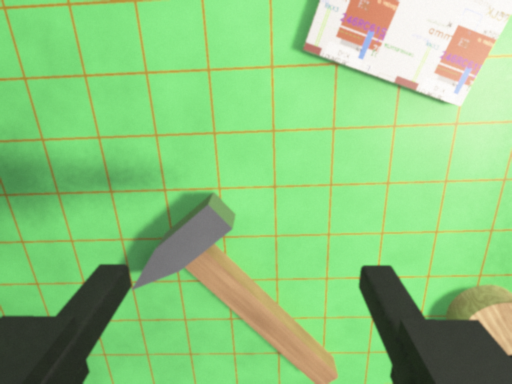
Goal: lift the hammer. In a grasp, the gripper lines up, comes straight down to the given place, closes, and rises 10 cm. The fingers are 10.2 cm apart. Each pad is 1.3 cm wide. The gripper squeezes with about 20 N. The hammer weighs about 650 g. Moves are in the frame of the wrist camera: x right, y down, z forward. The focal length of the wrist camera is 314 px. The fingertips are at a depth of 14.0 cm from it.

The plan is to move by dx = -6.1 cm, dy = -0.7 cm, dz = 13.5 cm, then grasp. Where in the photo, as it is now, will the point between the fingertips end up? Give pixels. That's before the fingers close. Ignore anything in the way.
[180, 226]

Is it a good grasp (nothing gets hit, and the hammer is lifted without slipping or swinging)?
No.

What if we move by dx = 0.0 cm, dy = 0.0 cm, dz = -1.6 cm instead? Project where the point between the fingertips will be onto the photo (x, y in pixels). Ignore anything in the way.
[242, 287]

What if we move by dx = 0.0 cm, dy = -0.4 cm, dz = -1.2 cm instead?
[242, 275]
